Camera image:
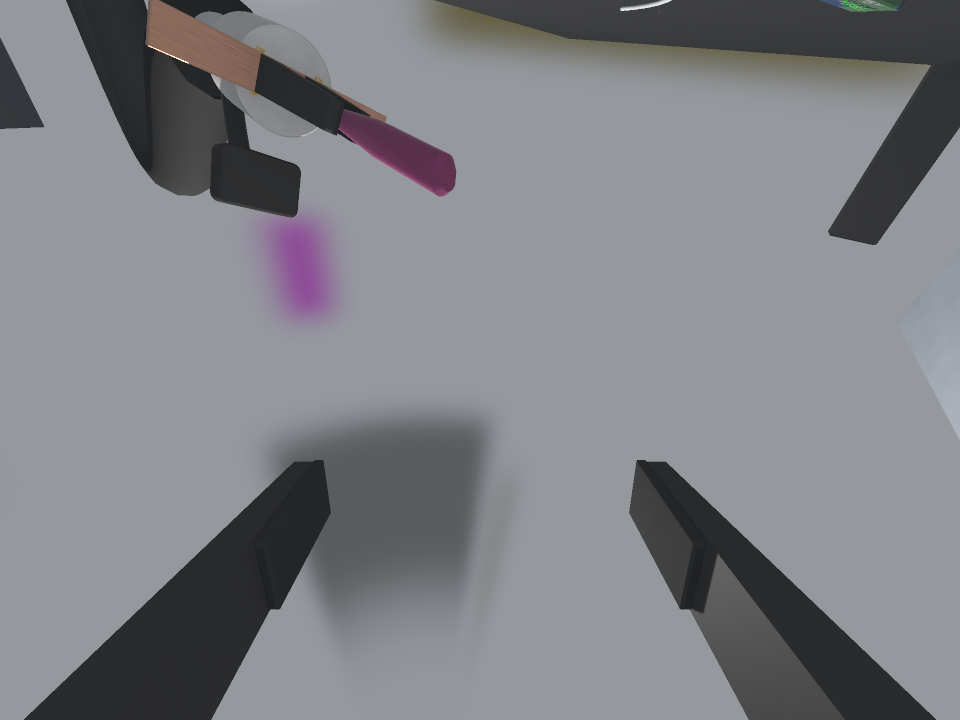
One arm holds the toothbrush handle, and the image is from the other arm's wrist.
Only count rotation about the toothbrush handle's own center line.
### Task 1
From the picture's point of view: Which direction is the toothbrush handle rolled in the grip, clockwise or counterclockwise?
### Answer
counterclockwise
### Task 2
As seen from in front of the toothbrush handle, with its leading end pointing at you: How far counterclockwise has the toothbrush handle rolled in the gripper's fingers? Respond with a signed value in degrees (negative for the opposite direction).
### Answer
21
